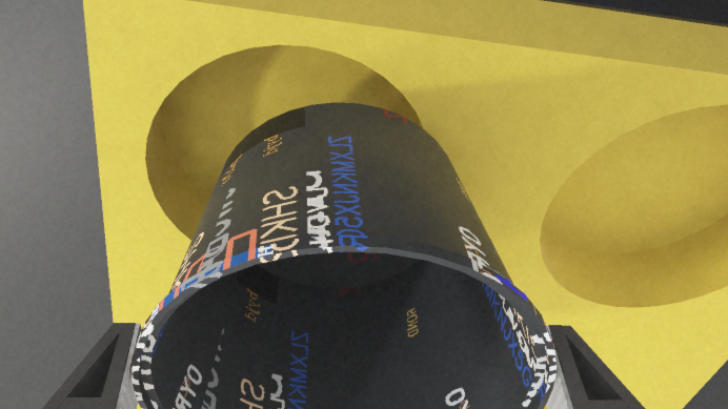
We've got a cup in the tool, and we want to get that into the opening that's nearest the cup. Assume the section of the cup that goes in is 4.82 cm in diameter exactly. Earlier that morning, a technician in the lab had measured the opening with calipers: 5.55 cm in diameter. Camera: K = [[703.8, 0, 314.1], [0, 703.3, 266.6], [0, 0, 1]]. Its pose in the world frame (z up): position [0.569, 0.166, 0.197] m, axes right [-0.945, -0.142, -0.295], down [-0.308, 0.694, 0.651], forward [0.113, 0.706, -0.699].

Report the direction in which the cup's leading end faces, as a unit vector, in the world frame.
[0.30, 0.00, -0.96]
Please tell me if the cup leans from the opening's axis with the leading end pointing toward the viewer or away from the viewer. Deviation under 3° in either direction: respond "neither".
neither
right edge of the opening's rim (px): (428, 176)
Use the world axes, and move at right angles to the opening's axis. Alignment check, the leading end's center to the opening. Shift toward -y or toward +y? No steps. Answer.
-y
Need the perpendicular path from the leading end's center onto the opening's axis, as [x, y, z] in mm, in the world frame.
[10.0, -4.9, 3.1]
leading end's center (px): (336, 206)
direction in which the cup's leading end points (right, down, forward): [0.00, -0.71, 0.70]
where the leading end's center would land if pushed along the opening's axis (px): (336, 200)
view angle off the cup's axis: 41°
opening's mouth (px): (288, 175)
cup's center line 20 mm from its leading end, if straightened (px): (339, 278)
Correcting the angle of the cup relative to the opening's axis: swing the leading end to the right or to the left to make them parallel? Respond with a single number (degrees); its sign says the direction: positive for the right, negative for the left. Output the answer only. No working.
0
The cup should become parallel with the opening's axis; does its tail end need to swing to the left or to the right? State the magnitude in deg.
0°
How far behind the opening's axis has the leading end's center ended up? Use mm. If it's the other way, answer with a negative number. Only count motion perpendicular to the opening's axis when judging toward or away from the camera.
6
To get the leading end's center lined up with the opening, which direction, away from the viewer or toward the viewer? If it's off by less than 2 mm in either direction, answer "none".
toward
